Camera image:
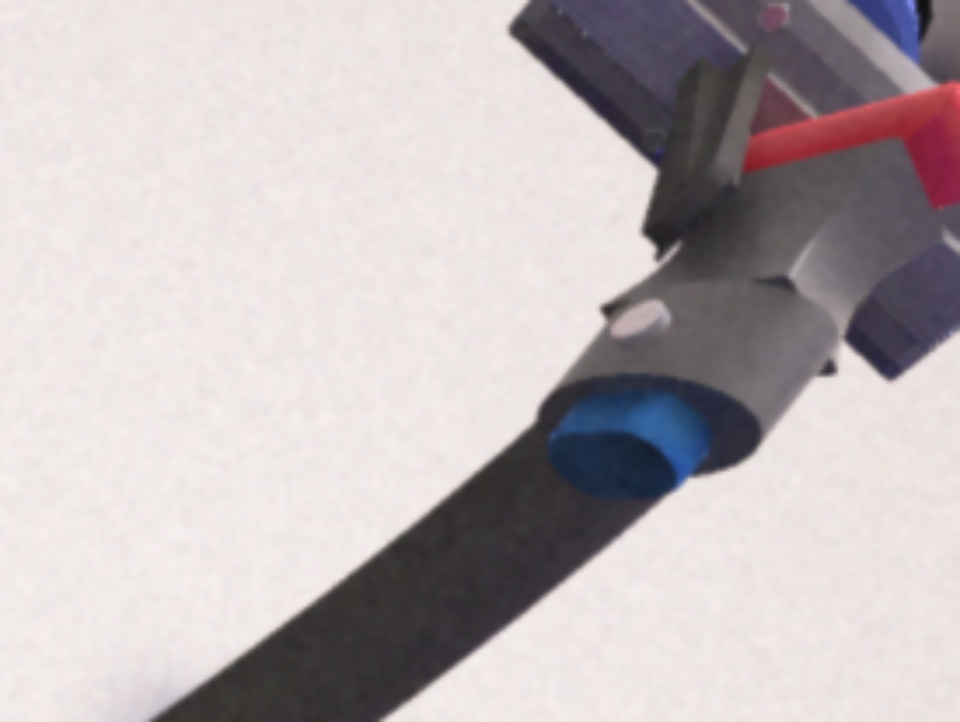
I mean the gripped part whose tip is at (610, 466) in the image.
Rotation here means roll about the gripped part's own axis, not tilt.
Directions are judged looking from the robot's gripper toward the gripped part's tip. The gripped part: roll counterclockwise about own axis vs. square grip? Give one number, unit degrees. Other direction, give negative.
23.1
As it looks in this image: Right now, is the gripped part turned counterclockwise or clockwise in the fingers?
Clockwise
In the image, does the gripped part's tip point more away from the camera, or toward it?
Toward
